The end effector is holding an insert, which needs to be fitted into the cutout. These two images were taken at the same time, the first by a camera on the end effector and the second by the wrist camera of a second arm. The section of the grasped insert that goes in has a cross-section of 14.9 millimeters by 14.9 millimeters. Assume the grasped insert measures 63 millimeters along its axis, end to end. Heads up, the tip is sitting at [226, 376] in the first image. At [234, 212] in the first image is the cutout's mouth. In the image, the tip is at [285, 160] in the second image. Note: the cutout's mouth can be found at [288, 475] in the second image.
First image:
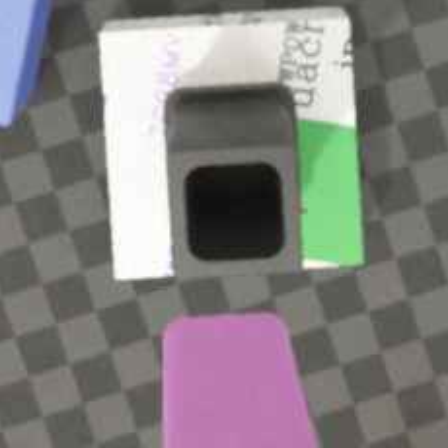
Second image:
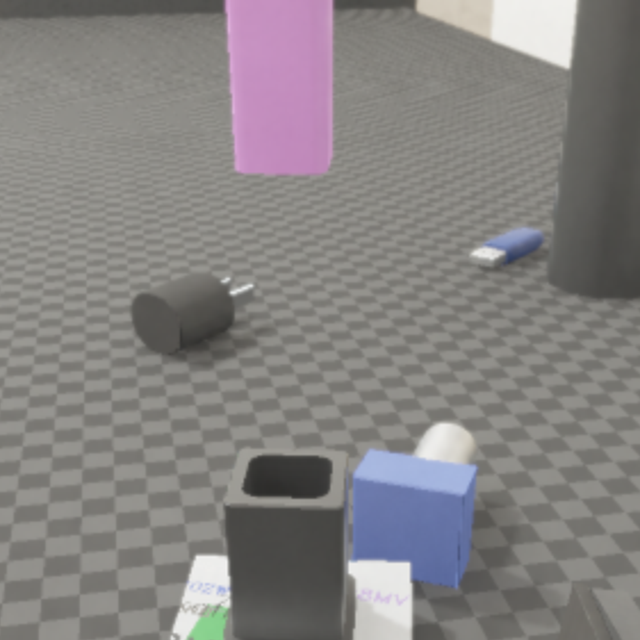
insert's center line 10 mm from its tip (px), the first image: [232, 419]
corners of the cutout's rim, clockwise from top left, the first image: [182, 166], [280, 160], [286, 257], [188, 263]
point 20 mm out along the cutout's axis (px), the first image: [236, 257]
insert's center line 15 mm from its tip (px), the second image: [282, 62]
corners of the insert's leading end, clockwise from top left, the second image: [247, 147], [333, 149], [326, 174], [233, 173]
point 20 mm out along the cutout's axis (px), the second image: [285, 381]
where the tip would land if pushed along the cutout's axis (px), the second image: [293, 471]
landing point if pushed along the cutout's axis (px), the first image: [224, 208]
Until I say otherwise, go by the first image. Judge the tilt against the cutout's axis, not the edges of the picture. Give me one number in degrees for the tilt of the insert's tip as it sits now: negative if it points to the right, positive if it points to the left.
+3°
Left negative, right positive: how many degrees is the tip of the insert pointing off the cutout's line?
-3°
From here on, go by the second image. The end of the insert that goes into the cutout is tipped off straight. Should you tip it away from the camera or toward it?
toward
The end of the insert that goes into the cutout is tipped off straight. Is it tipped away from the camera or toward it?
away
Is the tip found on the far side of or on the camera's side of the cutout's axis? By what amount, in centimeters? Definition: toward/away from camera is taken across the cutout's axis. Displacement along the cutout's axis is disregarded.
0.16 cm to the far side
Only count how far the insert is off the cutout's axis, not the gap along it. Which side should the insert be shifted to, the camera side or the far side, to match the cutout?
The camera side, 1.6 mm.
